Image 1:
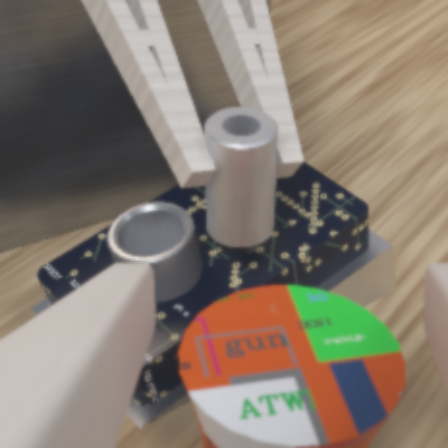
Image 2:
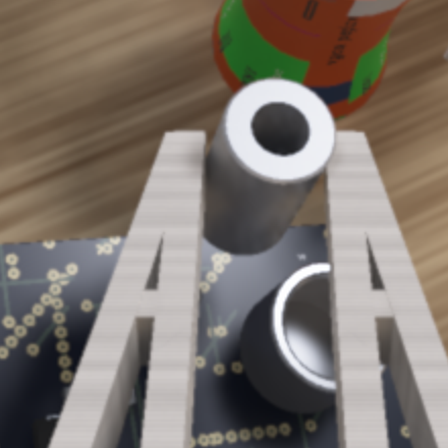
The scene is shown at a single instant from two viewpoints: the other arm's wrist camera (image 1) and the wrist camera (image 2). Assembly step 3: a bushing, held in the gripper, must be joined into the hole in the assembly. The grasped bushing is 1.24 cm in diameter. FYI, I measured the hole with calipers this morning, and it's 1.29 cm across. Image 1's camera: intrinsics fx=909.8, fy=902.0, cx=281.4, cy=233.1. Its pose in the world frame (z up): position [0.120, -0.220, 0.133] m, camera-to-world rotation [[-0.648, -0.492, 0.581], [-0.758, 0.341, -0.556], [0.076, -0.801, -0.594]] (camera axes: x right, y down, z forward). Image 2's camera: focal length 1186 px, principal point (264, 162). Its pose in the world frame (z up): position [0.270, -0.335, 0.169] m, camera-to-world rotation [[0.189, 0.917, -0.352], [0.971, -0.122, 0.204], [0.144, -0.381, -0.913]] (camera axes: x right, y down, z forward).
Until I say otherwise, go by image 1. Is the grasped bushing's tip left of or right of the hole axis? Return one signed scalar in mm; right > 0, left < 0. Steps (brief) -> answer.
Tip at (240, 225), hole at (150, 230)
Gap along the axis ≈ 3.6 mm
Pushed straight in, it lands at (242, 239)
Its miss has a component of 88.3 px right
Scale that way ≈ 5.28 px/mm
Offset = 88.3 / 5.28 = 16.7 mm
Final answer: 16.7
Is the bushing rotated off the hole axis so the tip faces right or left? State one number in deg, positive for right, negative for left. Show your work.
Tip at (240, 225)
20 mm back along its center line: (241, 136)
If it were straight, that would be at (225, 142)
The difference has a component of 17.2 px right
At about 5.86 px/mm, that's 17.2 / 5.86 = 2.9 mm
Its rear end leans asin(2.9 / 20) = 8° that way, so its tip points left
Final answer: -8
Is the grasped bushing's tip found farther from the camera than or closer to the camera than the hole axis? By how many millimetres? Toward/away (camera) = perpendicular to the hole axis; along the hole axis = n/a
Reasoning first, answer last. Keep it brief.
Image 1: tip at (240, 225), hole at (150, 230)
Image 2: tip at (240, 208), hole at (334, 325)
Let g be the gap along the axis, d the offset away from image 1's camera, and s the offset to the right in image 1
s ≈ 16.7 mm
In image 1 it looks -3.5 mm out along the axis: 0.73 g + 0.68 d - 0.04 s = -3.5
In image 2 it looks -1.3 mm out along the axis: 0.49 g - 0.7 d - 0.52 s = -1.3
Solving: g = 3.6 mm, d = -8.0 mm
Final answer: Closer, 8.0 mm
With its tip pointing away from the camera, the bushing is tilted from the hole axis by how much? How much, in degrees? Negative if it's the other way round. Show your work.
Tip at (240, 225)
20 mm back along its center line: (241, 136)
If it were straight, that would be at (225, 142)
The difference has a component of 3.4 px farther from the camera
At about 3.66 px/mm, that's 3.4 / 3.66 = 0.9 mm
Its rear end leans asin(0.9 / 20) = 3° that way, so its tip points closer to the camera
Final answer: -3
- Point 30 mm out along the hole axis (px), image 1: (115, 105)
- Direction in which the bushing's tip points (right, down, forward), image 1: [-0.04, 0.76, 0.65]
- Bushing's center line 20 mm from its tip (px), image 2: (276, 137)
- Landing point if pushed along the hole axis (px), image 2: (231, 218)
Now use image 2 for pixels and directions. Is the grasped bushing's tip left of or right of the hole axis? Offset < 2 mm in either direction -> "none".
Left
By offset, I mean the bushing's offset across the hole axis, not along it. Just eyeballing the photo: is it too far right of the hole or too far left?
It's too far left.
